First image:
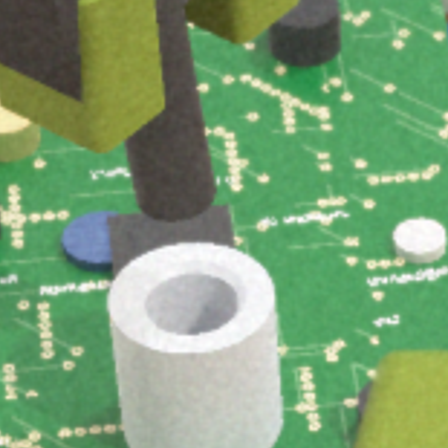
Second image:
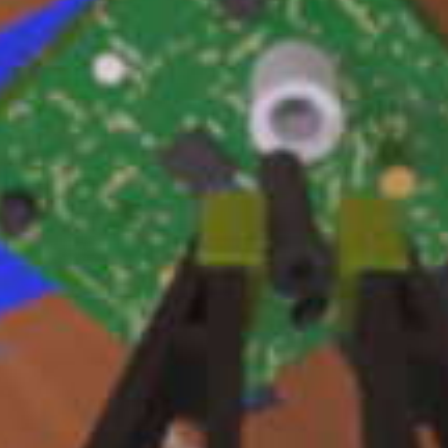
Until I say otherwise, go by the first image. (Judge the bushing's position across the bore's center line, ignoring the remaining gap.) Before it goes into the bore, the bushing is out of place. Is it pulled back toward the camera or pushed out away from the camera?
Pushed out
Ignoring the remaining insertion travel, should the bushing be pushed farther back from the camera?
No.
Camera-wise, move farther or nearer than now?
Nearer
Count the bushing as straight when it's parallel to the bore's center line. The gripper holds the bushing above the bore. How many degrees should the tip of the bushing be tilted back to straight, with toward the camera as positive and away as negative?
+4°
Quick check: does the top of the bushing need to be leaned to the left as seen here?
No.
